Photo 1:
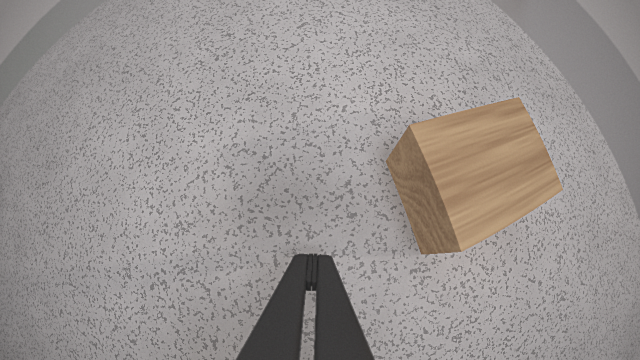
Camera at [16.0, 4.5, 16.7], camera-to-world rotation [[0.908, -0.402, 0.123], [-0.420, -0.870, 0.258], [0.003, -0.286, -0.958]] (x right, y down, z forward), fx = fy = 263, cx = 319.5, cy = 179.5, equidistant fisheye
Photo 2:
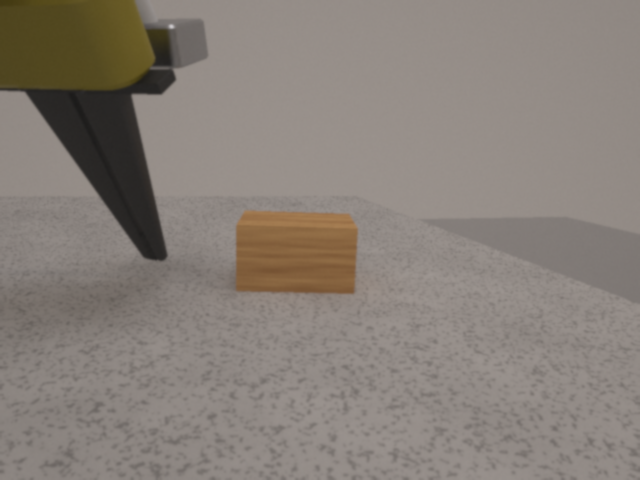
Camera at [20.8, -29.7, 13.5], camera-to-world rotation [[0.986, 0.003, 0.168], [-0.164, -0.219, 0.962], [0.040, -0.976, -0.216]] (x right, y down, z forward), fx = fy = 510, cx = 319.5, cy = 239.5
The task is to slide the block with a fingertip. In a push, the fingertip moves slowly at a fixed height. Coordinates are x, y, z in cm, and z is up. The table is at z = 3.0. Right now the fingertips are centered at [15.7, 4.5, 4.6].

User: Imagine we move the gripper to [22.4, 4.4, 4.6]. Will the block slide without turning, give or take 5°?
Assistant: Yes.

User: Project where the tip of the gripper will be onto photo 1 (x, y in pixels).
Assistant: [434, 199]

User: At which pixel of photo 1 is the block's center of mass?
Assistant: [477, 174]

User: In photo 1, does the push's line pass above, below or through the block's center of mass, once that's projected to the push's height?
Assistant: Through it
